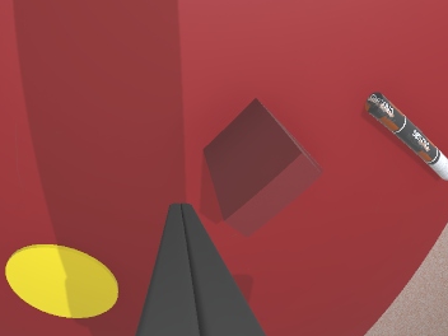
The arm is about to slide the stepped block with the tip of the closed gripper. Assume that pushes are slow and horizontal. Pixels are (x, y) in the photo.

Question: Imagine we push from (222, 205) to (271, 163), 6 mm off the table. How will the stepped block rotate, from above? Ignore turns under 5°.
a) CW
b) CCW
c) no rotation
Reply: b
